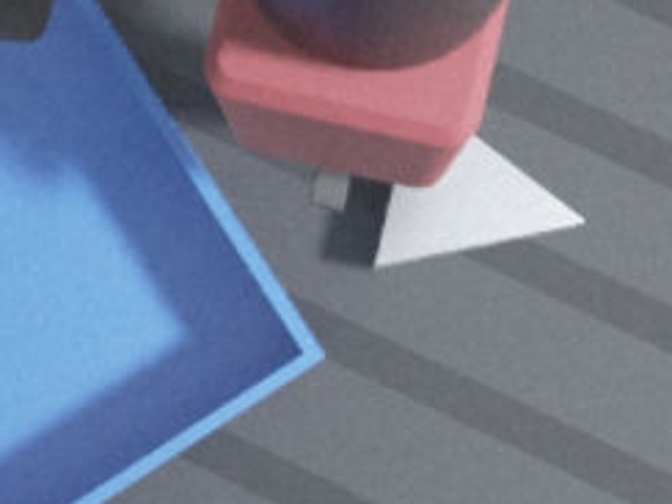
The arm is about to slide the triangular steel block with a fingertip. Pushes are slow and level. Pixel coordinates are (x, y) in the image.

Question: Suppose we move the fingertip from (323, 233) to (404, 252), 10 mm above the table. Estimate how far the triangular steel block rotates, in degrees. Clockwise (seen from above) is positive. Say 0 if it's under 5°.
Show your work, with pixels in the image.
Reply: In the image, it goes mostly right.
The center of mass is at (454, 196).
The push's line passes below the center of mass.
Pushing right, below the center of mass, turns it counterclockwise.
Answer: -21
